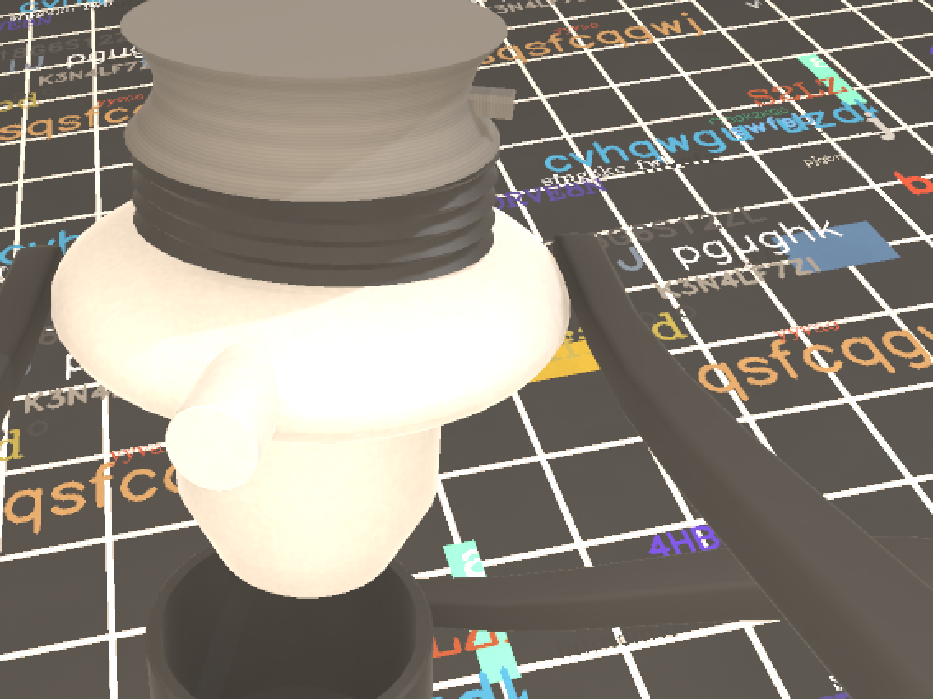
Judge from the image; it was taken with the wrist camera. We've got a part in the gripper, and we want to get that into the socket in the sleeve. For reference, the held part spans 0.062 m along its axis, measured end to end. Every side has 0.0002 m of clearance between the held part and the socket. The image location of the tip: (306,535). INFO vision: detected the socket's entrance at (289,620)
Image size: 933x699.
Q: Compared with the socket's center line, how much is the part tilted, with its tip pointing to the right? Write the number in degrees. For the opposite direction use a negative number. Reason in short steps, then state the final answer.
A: Tip at (306,535)
50 mm back along its center line: (312,131)
If it were straight, that would be at (295,138)
The difference has a component of 16.7 px to the right
At about 9.73 px/mm, that's 16.7 / 9.73 = 1.7 mm
Its back end leans asin(1.7 / 50) = 2° that way, so its tip points to the left
Answer: -2

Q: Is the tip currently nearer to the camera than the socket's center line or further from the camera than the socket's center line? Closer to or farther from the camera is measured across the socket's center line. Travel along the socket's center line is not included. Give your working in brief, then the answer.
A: Tip at (306,535), socket at (289,620)
Gap along the axis ≈ 10.1 mm
Pushed straight in, it lands at (308,604)
Its miss has a component of 15.6 px further from the camera
Scale that way ≈ 6.24 px/mm
Offset = 15.6 / 6.24 = 2.5 mm
Answer: further

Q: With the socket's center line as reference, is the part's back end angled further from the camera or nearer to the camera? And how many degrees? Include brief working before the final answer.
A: If it were straight, the part would be seen about 50° from end-on
It's seen about 52° from end-on
Its back end leans 52 - 50 = 2° further from the camera, so its tip points nearer to the camera
Answer: further, 2°
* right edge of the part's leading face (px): (396,534)
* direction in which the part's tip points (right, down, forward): [-0.01, 0.95, 0.32]
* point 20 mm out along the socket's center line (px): (284,479)
